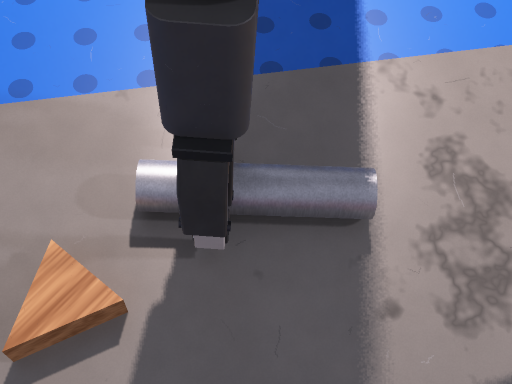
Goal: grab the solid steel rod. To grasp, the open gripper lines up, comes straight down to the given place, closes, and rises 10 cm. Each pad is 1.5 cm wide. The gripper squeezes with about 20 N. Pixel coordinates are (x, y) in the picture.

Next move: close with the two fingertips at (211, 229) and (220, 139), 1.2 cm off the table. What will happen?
It's held firmly, and lifts cleanly.
